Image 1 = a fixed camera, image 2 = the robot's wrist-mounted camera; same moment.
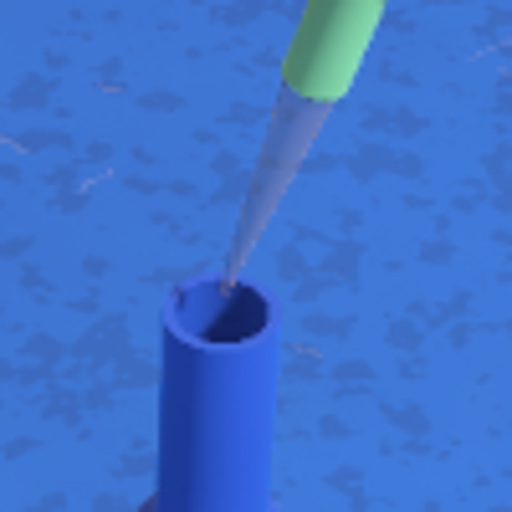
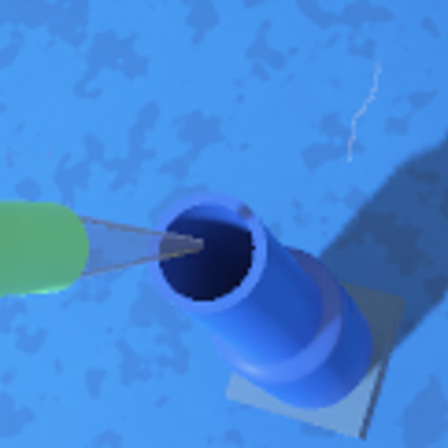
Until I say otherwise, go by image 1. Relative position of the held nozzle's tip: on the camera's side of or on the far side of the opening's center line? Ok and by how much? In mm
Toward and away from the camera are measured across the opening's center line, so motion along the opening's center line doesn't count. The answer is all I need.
0.0 mm
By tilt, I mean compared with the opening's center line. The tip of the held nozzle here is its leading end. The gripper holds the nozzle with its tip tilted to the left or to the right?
The tip is tilted to the left.
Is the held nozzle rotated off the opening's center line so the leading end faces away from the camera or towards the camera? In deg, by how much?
Away, 2°
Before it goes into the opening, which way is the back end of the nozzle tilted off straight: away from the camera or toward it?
The back end is tilted 2° toward the camera.
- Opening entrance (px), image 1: x=222, y=311
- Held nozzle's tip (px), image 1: x=222, y=290
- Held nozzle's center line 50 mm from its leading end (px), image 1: x=333, y=33
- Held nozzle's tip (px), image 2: x=198, y=244
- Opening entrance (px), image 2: x=206, y=252
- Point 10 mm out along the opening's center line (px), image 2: x=185, y=233
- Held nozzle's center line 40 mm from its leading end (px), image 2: x=57, y=247
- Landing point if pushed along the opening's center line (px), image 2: x=206, y=251
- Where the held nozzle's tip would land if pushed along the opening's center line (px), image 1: x=221, y=311
